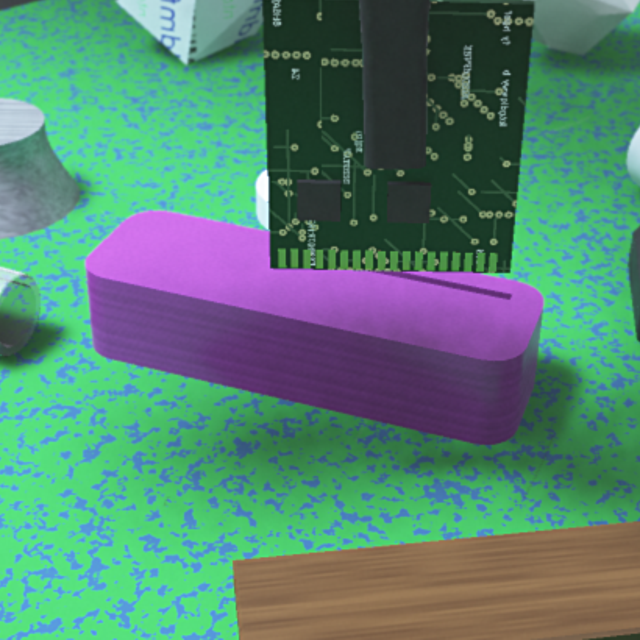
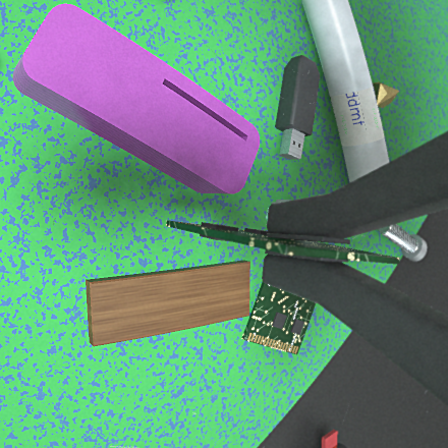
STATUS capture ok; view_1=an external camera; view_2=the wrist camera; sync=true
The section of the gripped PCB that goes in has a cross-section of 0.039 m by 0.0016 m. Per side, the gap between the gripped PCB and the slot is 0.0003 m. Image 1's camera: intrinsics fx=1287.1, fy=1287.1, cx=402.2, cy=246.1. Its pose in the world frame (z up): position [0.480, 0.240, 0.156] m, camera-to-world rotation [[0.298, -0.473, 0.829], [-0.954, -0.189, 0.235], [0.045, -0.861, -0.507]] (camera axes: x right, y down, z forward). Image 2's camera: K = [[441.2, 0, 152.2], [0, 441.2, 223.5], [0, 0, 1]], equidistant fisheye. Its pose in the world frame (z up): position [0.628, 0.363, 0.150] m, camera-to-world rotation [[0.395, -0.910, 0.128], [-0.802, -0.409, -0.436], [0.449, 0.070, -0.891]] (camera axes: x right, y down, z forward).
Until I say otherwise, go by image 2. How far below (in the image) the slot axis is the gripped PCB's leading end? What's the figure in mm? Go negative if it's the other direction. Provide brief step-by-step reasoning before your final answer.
Leading end at x=225, y=230, slot at x=207, y=110
Gap along the axis ≈ 27.1 mm
Pushed straight in, it lands at x=178, y=223
Its miss has a component of 110.9 px toward the bottom of the picture
Scale that way ≈ 2.89 px/mm
Offset = 110.9 / 2.89 = 38.4 mm
Answer: 38.4

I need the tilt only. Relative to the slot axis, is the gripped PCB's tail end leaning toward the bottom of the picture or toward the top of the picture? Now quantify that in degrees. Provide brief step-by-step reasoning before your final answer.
Leading end at x=225, y=230
30 mm back along its center line: x=297, y=245
If it were straight, that would be at x=299, y=240
The difference has a component of 3.9 px toward the bottom of the picture
At about 4.21 px/mm, that's 3.9 / 4.21 = 0.9 mm
Its tail end leans asin(0.9 / 30) = 2° that way, so its leading end points toward the top of the picture
Answer: down, 2°

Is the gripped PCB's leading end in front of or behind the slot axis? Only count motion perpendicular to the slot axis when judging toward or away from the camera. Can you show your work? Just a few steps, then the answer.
Image 2: leading end at x=225, y=230, slot at x=207, y=110
Image 1: leading end at x=390, y=269, slot at x=415, y=277
Let g be the gap along the axis, d the offset away from image 2's camera, and s the offset downward in image 2
s ≈ 38.4 mm
In image 2 it looks -3.8 mm out along the axis: 0.58 g + 0.8 d - 0.17 s = -3.8
In image 1 it looks 1.1 mm out along the axis: 0.85 g + 0.15 d - 0.5 s = 1.1
Solving: g = 26.7 mm, d = -15.9 mm
Answer: in front

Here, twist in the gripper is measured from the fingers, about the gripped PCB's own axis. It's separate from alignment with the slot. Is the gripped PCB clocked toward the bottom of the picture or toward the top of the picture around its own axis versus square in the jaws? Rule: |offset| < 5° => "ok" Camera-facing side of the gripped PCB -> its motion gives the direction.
ok

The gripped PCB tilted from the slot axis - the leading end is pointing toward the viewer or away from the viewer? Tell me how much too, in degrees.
away, 1°

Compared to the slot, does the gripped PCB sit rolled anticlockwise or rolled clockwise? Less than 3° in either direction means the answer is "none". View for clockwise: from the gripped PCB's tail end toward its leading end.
anticlockwise
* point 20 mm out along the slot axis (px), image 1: x=420, y=189
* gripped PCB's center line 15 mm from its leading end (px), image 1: x=392, y=189
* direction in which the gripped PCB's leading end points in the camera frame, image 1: [-0.03, 0.84, 0.54]
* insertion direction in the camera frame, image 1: [-0.05, 0.86, 0.51]
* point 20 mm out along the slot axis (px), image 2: x=242, y=101
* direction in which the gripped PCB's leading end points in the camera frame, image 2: [-0.43, -0.10, 0.90]
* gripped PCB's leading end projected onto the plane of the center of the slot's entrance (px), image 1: x=384, y=402

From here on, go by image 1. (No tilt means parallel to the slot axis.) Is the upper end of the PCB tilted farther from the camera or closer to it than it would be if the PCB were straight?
closer
